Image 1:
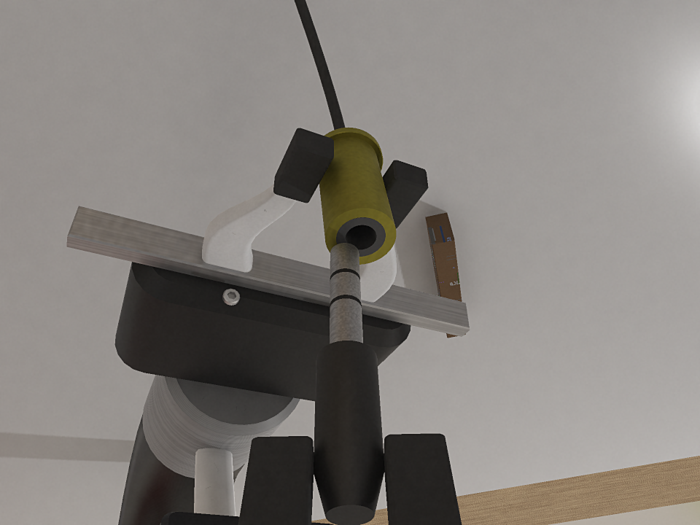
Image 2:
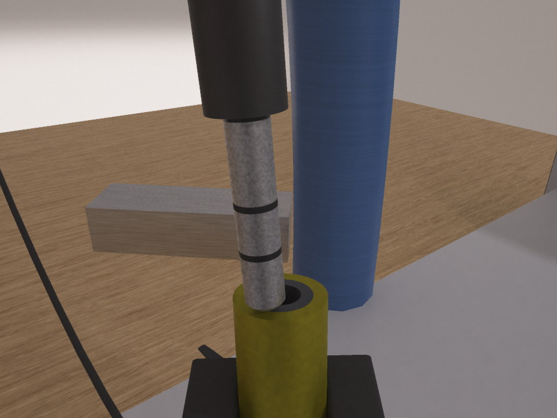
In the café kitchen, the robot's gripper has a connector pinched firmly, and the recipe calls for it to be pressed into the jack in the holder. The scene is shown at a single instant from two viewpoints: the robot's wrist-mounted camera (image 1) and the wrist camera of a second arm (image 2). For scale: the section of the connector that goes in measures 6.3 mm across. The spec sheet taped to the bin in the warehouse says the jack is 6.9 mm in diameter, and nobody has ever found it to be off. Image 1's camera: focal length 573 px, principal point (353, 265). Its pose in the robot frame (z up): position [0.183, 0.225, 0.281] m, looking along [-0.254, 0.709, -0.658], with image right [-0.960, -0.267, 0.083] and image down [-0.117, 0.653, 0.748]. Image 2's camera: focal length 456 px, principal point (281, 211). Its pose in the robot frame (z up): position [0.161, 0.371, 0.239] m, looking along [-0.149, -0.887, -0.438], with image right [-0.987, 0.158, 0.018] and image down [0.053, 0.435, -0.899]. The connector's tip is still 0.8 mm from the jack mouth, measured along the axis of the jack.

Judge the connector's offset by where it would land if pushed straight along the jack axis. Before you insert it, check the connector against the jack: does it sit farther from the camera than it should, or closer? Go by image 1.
Farther

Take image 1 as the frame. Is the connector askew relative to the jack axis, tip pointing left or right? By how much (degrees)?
Right, 5 deg

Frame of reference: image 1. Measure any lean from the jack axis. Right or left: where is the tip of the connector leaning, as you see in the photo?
right

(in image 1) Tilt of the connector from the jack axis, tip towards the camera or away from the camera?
Towards

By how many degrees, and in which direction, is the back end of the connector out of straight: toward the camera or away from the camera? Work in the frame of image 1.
2°, away from the camera

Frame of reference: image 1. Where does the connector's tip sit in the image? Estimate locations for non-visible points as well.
(344, 250)

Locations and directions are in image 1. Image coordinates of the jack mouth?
(360, 237)

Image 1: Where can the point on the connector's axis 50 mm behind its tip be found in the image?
(348, 461)

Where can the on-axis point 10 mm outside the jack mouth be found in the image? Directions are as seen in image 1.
(366, 267)

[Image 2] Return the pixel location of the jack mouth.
(280, 294)

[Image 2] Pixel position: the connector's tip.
(265, 303)

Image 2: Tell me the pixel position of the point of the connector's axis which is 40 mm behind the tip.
(237, 28)

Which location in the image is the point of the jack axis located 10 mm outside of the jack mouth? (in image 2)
(279, 238)

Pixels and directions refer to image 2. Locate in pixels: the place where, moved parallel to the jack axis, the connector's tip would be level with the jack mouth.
(265, 307)

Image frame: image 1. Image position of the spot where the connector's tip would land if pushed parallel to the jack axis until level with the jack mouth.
(344, 248)

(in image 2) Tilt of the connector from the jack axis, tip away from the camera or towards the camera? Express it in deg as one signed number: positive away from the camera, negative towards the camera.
4

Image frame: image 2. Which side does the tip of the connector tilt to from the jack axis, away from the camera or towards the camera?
Away

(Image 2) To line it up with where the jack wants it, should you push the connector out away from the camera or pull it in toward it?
Push out
